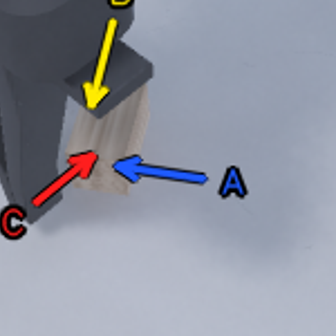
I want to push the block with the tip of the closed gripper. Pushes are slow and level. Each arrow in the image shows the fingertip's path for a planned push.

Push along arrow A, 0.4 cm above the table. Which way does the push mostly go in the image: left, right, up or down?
left

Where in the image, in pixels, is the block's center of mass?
[109, 133]

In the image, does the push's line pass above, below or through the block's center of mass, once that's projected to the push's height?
Below it

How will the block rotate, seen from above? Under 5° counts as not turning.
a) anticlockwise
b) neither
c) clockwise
c
